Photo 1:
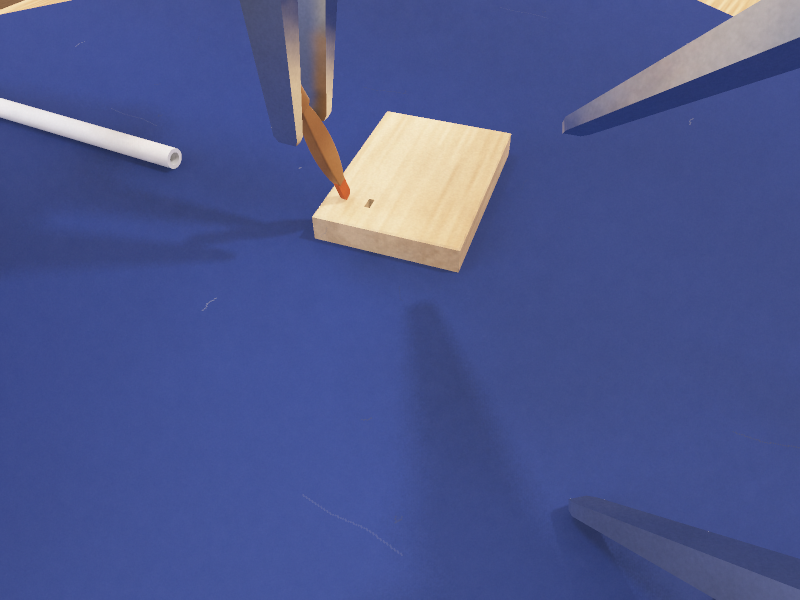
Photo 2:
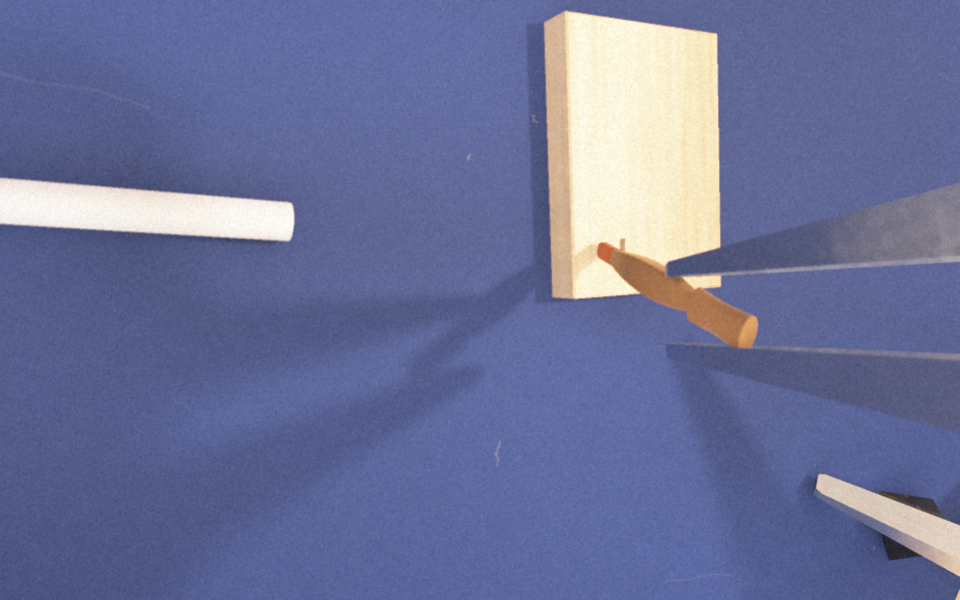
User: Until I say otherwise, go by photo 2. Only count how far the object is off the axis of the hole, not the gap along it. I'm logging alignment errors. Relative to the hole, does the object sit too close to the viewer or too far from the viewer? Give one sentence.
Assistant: It sits too close to the viewer.

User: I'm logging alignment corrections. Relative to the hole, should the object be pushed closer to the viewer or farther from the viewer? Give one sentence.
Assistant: It should be pushed farther from the viewer.

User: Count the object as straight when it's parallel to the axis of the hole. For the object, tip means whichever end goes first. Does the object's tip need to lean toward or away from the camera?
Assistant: It needs to lean toward the camera.

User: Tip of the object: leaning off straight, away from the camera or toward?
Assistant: Away

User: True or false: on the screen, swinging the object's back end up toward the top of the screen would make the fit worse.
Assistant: False
